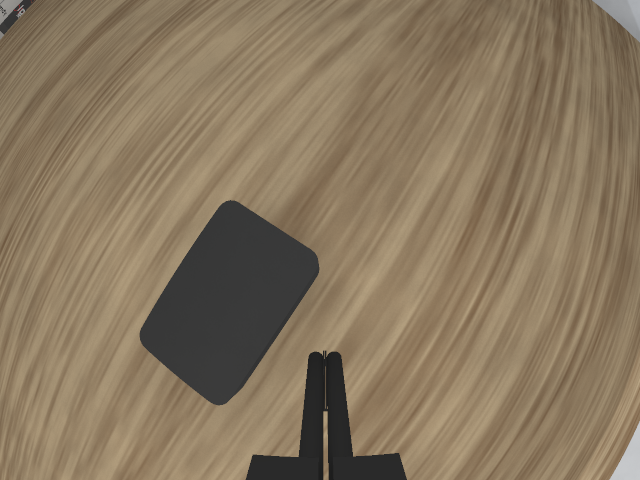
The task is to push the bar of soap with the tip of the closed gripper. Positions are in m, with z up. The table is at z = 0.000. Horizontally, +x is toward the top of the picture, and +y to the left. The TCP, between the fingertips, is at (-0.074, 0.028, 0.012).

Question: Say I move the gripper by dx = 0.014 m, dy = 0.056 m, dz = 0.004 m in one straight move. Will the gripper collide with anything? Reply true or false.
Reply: true
